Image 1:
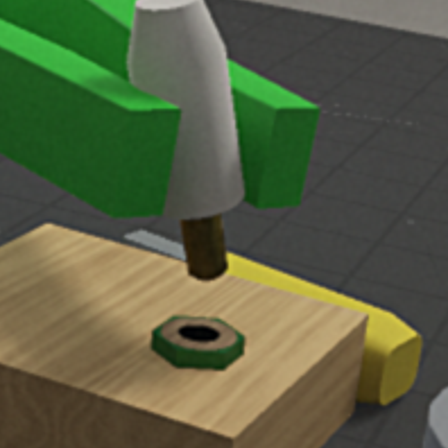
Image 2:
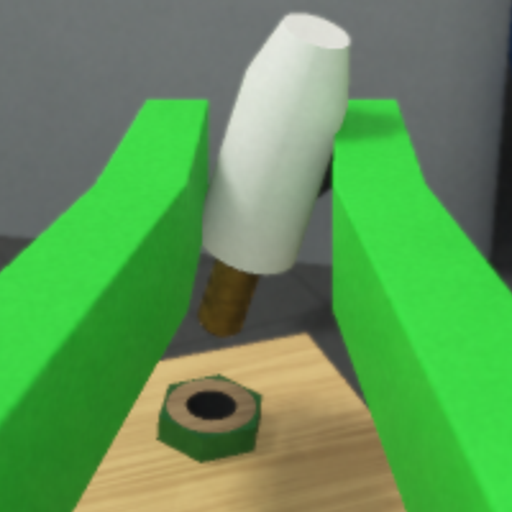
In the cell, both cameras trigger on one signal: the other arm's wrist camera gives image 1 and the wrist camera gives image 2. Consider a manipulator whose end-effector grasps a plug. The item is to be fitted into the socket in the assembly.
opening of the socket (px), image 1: (199, 333)
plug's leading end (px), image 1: (208, 274)
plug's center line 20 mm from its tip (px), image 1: (187, 133)
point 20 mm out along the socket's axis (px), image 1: (214, 193)
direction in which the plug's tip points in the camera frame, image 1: [0.11, 0.87, 0.49]
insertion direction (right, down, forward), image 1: [-0.12, 0.90, 0.41]
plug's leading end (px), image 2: (217, 326)
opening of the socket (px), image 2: (211, 405)
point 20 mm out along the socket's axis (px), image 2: (224, 234)
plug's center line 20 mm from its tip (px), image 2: (270, 169)
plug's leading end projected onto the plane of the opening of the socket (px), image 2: (211, 401)
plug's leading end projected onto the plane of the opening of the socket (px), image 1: (202, 335)
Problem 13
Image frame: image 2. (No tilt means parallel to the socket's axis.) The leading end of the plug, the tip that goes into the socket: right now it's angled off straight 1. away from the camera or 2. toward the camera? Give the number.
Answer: 1
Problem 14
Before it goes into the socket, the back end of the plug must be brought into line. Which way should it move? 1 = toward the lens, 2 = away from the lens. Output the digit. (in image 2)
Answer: 2
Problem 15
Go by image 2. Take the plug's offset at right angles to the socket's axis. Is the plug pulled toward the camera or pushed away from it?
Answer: pushed
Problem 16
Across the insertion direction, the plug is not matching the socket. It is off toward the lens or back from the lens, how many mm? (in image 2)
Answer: Back from the lens, 1 mm.
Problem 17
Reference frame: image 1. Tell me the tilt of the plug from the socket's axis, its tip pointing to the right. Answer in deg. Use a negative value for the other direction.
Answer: 13
